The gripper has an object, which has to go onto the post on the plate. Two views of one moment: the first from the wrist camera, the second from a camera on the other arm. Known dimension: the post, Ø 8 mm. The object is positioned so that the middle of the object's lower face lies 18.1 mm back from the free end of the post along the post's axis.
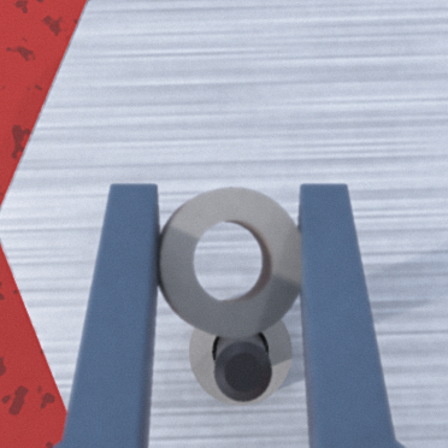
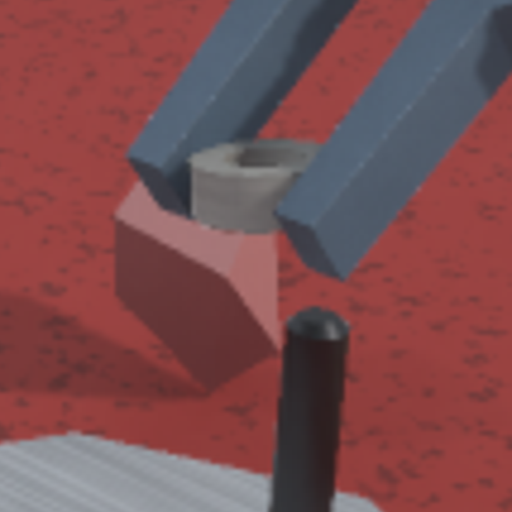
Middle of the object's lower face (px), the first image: (224, 260)
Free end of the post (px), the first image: (243, 372)
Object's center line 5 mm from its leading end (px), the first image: (230, 261)
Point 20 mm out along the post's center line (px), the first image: (245, 388)
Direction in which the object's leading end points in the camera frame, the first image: [-0.16, 0.21, 0.96]
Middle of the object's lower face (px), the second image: (266, 214)
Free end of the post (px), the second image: (318, 315)
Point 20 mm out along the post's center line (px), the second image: (333, 165)
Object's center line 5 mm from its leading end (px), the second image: (264, 173)
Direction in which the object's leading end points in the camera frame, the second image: [0.08, 0.97, 0.23]
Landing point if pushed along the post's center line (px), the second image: (254, 353)
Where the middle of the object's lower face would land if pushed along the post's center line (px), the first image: (224, 260)

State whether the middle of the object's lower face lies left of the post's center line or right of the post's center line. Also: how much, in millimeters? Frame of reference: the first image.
Left, 2.5 mm

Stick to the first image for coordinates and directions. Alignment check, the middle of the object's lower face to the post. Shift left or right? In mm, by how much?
Right, 2.5 mm

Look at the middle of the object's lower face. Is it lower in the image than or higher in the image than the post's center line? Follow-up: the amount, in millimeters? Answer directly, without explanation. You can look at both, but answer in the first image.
Higher, 14.9 mm

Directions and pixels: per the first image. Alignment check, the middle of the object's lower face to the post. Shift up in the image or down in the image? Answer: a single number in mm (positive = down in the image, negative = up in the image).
14.9

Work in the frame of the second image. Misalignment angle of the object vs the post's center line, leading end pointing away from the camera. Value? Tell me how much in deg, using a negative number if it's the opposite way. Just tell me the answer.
-6
